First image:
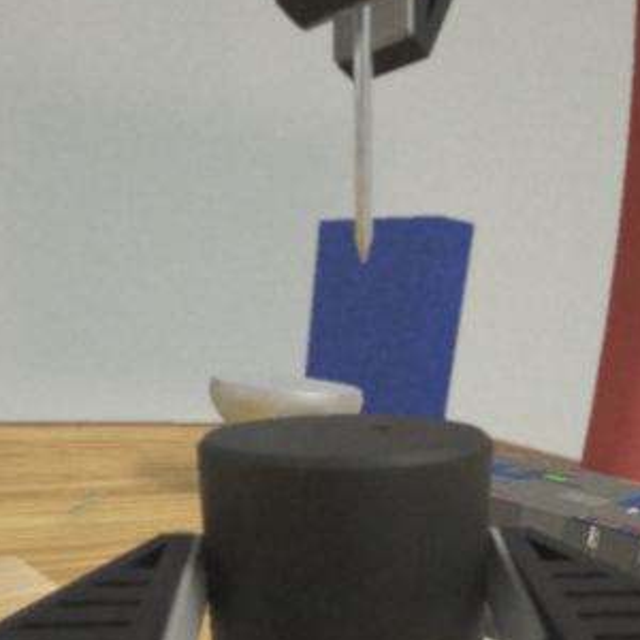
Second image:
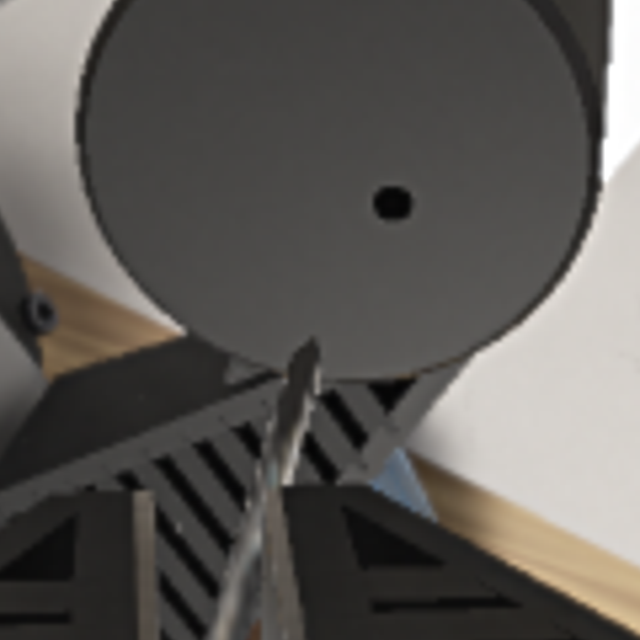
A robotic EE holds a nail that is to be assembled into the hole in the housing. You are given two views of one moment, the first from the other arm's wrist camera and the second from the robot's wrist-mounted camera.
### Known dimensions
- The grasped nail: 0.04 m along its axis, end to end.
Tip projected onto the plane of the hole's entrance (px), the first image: [364, 430]
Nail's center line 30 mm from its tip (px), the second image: [226, 636]
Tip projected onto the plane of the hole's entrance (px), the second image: [356, 190]
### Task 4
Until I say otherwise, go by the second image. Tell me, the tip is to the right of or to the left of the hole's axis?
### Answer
Left
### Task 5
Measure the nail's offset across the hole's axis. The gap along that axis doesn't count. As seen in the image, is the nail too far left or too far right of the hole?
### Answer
Too far left
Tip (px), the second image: [313, 338]
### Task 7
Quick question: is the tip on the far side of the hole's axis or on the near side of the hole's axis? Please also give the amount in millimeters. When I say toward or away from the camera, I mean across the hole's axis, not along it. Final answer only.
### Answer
Near side, 0.3 mm
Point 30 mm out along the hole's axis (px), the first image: [380, 183]
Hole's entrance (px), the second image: [393, 203]
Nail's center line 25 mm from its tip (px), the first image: [362, 28]
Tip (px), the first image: [363, 263]
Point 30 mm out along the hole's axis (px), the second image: [334, 433]
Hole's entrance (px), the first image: [379, 428]
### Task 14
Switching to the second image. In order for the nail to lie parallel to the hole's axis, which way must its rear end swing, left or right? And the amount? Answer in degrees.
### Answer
0 deg
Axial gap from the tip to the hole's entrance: 20.8 mm
